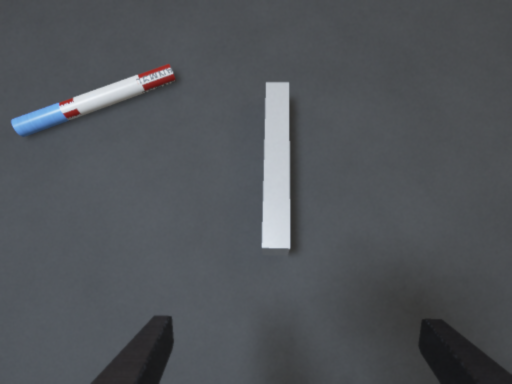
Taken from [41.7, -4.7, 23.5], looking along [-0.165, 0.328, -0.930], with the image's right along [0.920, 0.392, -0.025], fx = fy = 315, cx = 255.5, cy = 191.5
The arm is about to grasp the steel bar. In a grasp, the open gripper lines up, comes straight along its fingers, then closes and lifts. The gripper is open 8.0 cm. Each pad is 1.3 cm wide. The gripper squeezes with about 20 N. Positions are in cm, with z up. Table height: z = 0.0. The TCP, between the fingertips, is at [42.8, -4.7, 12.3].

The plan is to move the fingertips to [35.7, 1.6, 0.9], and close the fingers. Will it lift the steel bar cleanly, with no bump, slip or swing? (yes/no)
no

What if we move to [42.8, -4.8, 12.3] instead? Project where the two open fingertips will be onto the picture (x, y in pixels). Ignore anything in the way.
[171, 333] and [419, 336]

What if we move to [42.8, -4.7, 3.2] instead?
[214, 323] and [349, 325]

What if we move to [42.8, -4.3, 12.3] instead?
[179, 316] and [422, 319]
